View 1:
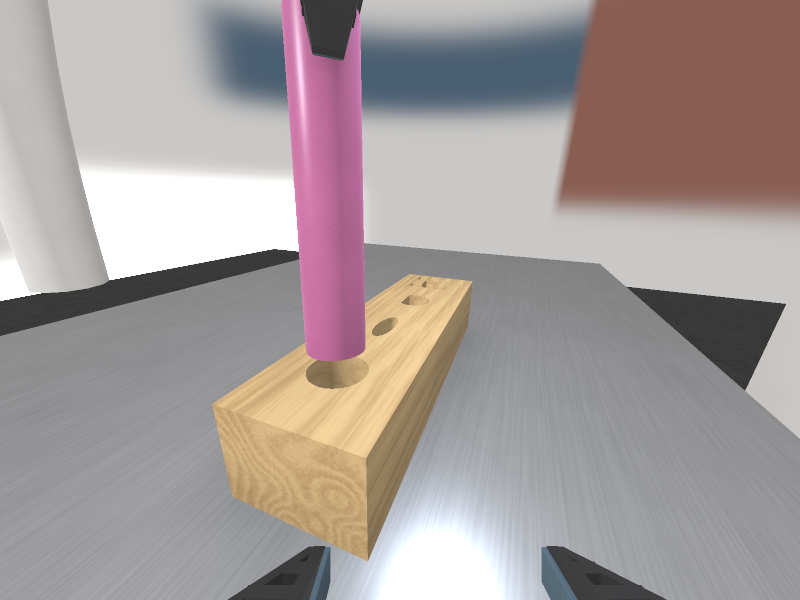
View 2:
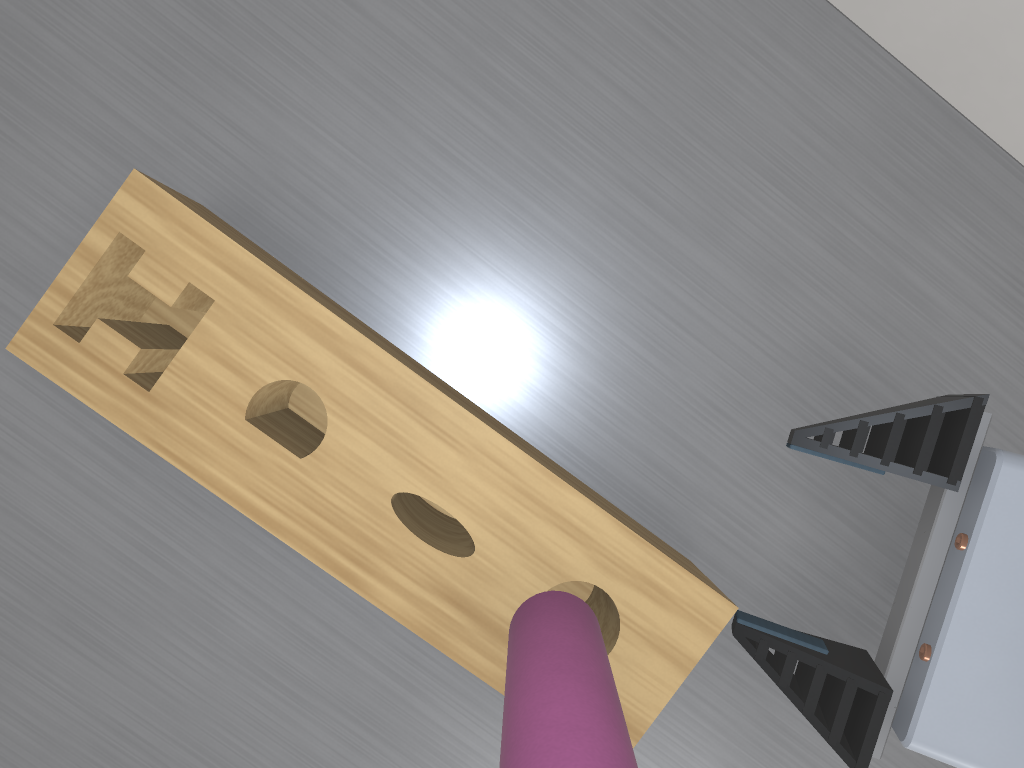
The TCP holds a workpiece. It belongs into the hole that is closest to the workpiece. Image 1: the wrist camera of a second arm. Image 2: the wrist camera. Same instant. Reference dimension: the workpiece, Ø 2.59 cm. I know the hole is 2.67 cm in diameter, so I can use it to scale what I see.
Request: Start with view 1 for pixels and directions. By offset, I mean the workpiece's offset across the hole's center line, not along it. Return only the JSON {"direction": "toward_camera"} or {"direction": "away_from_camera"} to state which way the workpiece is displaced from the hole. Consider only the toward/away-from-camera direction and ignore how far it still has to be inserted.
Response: {"direction": "away_from_camera"}
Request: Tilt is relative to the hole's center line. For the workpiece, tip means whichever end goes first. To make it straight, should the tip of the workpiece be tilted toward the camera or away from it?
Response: The tip should be tilted 4° away from the camera.
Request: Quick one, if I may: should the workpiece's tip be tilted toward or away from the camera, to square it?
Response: Away
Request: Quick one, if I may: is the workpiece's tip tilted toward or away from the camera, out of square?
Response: Toward
